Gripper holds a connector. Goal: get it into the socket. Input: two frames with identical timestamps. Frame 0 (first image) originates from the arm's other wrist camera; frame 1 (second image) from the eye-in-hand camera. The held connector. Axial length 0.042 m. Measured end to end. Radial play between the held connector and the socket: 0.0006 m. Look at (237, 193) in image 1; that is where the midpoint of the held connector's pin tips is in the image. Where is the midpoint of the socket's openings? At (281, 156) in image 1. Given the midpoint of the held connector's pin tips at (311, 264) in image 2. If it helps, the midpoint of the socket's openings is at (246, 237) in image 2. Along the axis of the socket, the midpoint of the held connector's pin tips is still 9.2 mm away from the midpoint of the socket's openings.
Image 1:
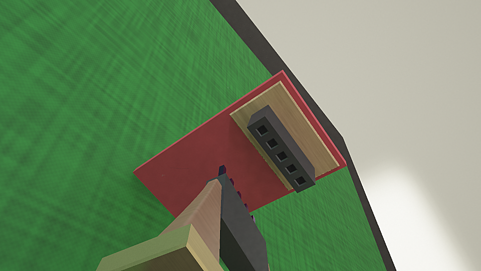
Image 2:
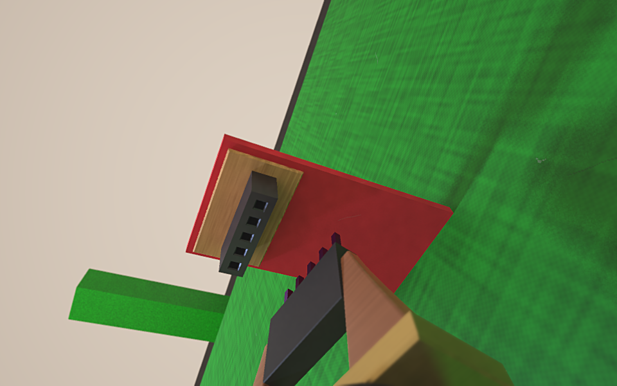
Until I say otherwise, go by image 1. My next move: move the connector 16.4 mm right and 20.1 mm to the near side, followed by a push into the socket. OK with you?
Not yet. Tilt the connector's rear end 10° left and 3° to the far side, pivoting on its leading end. Twist it 12° counterclockwise, as seen from its rear end. Then make that move, and slide it straight in.

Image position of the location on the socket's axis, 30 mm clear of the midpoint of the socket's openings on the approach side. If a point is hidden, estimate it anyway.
(277, 195)

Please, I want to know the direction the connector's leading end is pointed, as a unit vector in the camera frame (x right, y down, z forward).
[0.00, -0.42, 0.91]

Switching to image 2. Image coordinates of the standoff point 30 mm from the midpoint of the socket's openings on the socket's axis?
(244, 296)

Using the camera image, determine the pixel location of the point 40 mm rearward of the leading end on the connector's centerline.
(312, 344)

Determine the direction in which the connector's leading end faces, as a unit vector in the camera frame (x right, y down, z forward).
[0.00, -0.42, 0.91]

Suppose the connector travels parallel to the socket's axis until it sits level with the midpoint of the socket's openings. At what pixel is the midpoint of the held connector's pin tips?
(308, 249)

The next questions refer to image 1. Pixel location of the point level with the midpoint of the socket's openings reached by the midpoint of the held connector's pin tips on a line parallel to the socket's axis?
(241, 182)
